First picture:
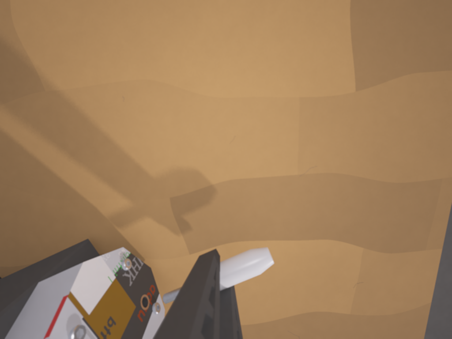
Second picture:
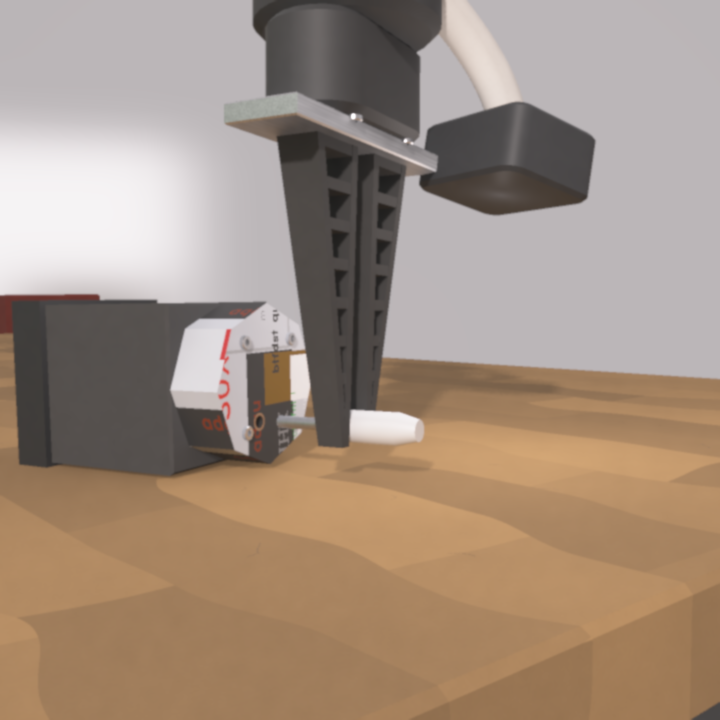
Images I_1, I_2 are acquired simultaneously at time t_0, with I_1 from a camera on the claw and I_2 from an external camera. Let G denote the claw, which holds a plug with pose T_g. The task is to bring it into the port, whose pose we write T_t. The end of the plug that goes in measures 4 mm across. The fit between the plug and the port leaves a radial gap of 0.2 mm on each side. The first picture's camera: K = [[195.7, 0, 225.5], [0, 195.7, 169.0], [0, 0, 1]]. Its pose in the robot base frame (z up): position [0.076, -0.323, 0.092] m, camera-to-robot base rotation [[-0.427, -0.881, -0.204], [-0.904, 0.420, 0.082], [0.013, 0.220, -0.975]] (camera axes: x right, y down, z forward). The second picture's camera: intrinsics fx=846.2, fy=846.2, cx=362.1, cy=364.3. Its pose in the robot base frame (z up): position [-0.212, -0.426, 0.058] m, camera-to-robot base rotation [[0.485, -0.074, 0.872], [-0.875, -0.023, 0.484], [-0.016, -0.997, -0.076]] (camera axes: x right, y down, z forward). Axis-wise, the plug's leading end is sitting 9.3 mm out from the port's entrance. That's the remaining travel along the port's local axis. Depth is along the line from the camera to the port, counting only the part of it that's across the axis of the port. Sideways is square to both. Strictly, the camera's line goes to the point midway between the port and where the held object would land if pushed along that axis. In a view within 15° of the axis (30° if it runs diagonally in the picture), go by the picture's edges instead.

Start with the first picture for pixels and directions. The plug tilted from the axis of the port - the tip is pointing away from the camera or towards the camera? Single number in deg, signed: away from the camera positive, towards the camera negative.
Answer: 0.0
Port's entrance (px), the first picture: [145, 302]
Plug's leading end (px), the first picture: [164, 299]
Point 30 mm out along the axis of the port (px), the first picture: [204, 277]
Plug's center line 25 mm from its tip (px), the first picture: [214, 278]
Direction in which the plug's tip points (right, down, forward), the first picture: [-0.90, 0.42, 0.08]
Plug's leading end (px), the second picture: [278, 421]
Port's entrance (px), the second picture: [259, 421]
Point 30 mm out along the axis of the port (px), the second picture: [335, 427]
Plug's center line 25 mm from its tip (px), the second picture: [343, 425]
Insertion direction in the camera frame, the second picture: [-0.87, -0.02, 0.48]
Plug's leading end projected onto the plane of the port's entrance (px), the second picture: [256, 419]
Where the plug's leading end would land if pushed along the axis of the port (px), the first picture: [146, 306]

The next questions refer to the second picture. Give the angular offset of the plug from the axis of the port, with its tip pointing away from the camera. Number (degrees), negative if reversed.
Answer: 0.0

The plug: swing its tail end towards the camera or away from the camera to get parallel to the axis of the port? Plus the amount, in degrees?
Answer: 0.0°
